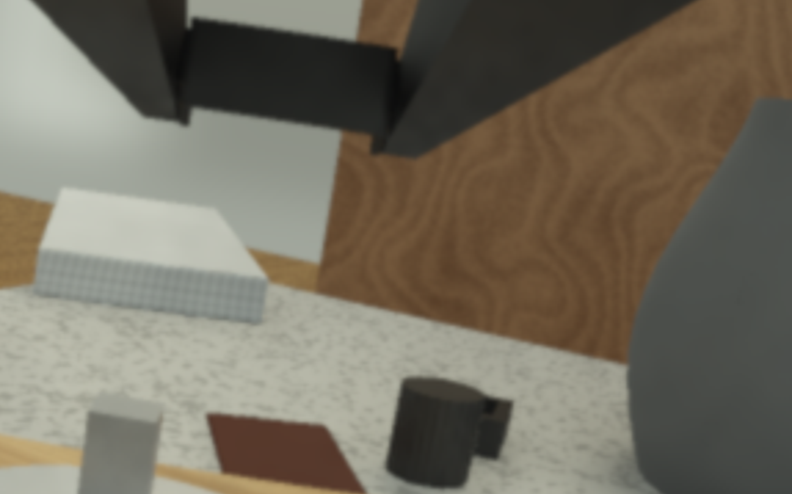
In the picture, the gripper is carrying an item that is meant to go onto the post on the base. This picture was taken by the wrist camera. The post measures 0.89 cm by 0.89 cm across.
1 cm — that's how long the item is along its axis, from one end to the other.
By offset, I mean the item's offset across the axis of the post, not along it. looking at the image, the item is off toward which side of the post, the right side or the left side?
the right side

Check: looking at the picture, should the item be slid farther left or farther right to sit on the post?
Farther left
